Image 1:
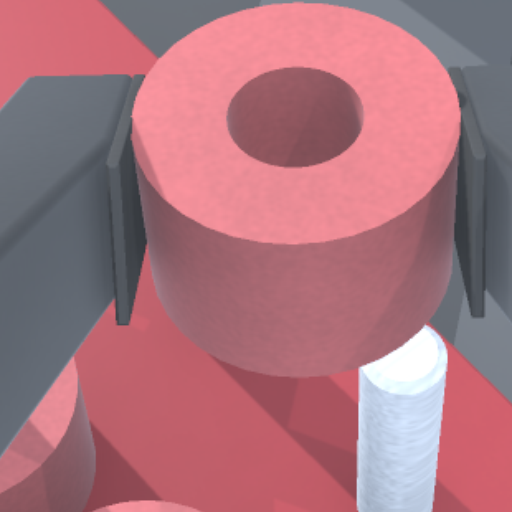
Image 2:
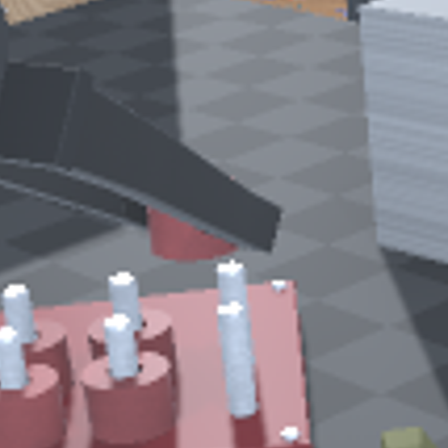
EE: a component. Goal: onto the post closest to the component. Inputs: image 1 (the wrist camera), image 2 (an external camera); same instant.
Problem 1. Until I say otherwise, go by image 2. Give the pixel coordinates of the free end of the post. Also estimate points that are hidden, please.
(230, 308)

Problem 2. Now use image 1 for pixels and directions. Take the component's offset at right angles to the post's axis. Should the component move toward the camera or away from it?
away

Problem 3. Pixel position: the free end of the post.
(403, 351)

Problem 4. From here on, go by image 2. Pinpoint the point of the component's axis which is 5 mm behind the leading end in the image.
(195, 230)

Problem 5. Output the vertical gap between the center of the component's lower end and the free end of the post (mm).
17.7 mm

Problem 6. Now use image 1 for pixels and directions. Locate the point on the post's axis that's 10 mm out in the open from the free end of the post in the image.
(407, 295)

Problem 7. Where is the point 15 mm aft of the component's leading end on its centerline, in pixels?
(296, 140)

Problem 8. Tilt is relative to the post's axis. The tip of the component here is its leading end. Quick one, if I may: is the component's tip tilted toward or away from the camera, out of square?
Toward

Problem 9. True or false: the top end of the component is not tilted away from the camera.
False

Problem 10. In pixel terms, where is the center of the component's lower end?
(301, 255)

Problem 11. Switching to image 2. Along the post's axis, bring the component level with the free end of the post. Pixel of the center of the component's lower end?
(204, 304)

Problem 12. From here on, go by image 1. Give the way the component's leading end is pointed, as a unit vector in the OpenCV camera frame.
[0.04, 0.65, 0.76]

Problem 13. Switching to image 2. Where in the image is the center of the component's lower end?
(196, 247)

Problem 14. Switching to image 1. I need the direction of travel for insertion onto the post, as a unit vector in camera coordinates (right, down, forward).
[0.03, 0.59, 0.81]

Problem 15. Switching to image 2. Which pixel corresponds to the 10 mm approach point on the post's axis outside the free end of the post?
(226, 276)

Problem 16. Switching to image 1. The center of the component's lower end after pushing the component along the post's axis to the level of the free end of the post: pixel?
(304, 357)
